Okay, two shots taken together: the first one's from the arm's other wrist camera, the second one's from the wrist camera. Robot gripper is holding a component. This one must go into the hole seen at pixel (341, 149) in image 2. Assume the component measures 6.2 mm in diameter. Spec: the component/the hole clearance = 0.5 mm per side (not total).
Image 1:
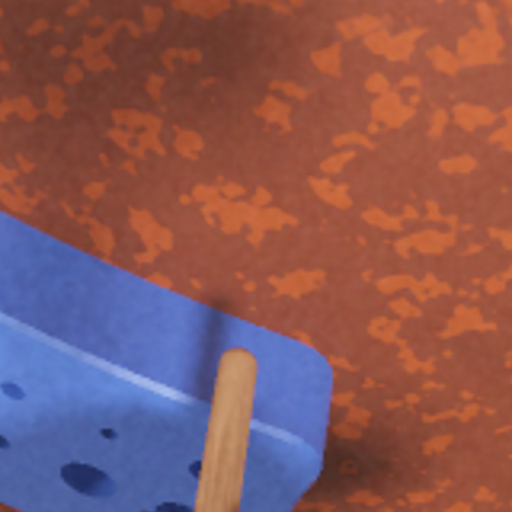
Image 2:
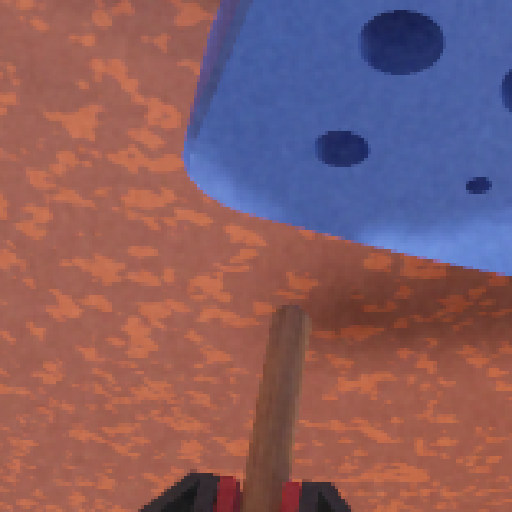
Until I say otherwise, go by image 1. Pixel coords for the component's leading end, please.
(240,351)
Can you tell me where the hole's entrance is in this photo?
(206,472)
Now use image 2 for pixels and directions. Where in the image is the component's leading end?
(292,308)
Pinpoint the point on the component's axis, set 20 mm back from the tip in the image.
(277,412)
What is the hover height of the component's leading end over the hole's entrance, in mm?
1.1
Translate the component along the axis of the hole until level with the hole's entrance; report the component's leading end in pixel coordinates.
(293,303)
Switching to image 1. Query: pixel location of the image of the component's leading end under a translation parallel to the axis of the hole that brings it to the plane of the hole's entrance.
(241,347)
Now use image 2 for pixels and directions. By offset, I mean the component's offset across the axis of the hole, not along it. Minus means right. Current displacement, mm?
5.5 mm
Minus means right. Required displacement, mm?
-5.5 mm
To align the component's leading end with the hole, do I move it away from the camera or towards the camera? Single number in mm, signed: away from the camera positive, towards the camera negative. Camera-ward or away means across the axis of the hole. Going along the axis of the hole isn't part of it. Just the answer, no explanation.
-38.3
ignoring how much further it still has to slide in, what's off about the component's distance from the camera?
it's too far
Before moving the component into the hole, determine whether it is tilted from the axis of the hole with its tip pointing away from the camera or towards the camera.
away
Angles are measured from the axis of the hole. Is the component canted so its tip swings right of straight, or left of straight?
Right
